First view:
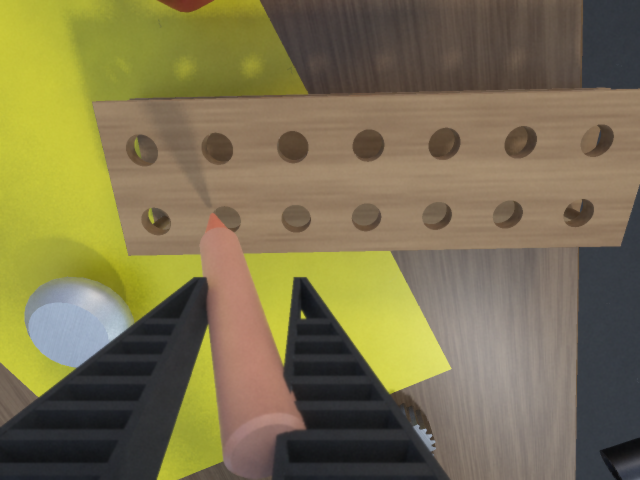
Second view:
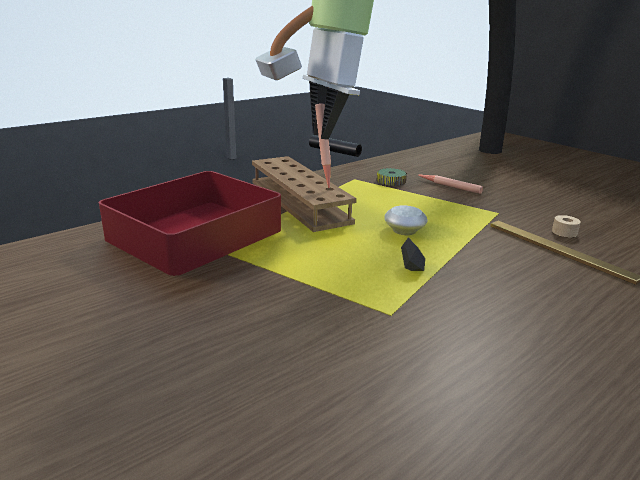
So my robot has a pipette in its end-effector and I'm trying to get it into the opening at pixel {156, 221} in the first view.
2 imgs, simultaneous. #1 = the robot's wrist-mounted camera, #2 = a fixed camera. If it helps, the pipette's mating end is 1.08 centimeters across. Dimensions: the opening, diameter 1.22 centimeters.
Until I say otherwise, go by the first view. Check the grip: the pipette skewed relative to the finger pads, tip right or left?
left
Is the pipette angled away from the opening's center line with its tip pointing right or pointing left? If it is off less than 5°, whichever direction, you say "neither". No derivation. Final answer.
left
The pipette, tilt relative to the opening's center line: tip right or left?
left
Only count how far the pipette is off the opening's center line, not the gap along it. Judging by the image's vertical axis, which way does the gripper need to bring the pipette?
Down
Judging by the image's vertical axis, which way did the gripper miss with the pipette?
Up
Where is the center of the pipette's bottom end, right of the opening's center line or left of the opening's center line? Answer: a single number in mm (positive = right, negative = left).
+24.8
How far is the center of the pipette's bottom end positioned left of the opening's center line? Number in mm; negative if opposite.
-24.8
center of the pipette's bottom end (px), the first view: (212, 215)
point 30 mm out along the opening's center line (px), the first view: (120, 251)
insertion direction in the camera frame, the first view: [0.00, -0.38, 0.92]
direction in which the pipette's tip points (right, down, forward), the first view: [-0.32, -0.37, 0.87]
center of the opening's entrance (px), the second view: (340, 195)
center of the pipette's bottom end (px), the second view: (329, 187)
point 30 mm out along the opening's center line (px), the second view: (341, 173)
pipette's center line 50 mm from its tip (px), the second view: (324, 150)
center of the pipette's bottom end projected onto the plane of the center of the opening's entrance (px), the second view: (329, 190)
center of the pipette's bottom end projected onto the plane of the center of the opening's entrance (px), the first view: (215, 212)
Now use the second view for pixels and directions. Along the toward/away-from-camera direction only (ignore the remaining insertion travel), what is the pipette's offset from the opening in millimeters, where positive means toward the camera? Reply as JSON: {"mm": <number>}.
{"mm": -19.8}
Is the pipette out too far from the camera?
Yes
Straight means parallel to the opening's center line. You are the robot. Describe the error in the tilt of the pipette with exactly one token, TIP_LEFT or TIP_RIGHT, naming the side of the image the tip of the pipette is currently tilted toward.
TIP_RIGHT
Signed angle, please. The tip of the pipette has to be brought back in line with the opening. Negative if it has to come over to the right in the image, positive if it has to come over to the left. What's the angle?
9°
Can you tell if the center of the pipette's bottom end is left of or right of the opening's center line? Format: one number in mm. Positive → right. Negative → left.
-15.4
